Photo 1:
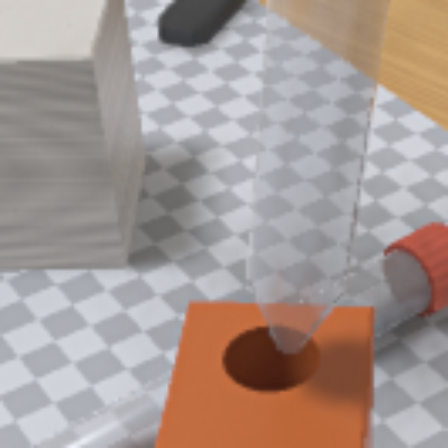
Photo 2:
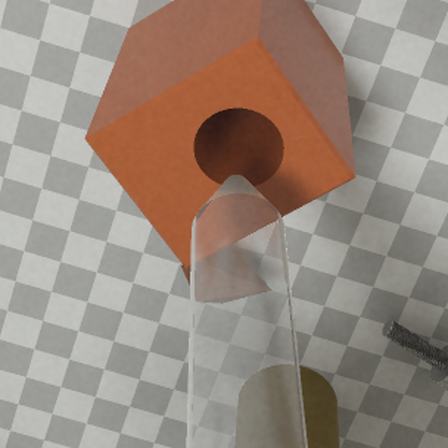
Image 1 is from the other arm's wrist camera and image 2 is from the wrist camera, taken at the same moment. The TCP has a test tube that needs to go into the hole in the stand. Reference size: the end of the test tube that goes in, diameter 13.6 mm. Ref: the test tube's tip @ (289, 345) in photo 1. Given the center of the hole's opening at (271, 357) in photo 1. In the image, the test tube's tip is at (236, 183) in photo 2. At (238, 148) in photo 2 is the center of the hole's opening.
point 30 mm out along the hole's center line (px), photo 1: (261, 187)
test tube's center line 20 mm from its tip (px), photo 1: (302, 232)
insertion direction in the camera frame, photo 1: [0.05, 0.72, 0.69]
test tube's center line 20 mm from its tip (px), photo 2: (239, 266)
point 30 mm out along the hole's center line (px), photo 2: (227, 254)
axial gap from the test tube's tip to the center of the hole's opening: 4.6 mm
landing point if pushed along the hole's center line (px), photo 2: (237, 169)
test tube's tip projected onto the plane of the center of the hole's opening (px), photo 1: (290, 368)
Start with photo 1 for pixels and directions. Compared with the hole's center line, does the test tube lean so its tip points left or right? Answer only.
left
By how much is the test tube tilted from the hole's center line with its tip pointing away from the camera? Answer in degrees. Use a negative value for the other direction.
0
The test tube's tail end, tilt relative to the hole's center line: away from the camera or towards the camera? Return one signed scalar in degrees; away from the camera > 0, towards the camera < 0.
0
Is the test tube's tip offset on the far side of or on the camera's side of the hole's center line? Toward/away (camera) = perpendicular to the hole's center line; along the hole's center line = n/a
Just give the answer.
camera's side
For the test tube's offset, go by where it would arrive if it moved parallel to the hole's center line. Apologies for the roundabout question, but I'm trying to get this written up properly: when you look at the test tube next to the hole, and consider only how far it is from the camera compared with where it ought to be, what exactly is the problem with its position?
It's too close to the camera
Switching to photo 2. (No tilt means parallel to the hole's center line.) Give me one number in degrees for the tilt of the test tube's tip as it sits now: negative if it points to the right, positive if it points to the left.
+5°
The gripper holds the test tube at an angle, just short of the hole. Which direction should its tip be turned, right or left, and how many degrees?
Right, 5 degrees
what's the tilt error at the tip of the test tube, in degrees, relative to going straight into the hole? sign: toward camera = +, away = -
+5°
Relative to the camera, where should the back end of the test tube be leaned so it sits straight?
Toward the camera
